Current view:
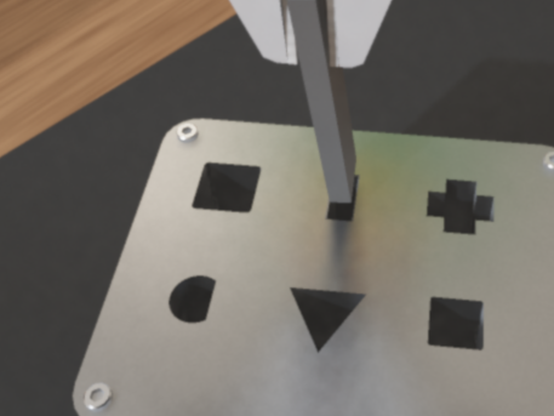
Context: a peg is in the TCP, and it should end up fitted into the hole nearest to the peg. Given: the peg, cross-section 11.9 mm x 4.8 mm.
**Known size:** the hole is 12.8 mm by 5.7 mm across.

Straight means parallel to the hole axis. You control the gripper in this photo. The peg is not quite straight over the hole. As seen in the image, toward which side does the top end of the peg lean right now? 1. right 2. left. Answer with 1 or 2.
2

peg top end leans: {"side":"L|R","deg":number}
{"side":"L","deg":5}

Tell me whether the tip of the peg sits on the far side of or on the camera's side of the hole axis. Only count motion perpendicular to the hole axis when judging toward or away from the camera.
far side

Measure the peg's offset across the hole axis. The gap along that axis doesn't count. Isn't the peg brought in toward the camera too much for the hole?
No
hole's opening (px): [342, 196]
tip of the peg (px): [343, 179]
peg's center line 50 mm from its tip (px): [315, 25]
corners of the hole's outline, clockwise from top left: [333, 173], [358, 175], [351, 220], [326, 218]
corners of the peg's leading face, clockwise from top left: [335, 157], [356, 158], [351, 202], [329, 201]
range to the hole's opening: 19.2 cm
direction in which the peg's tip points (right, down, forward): [0.07, 0.61, 0.79]
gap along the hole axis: 4 mm
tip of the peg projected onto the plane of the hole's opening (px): [343, 190]
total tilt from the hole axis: 7°
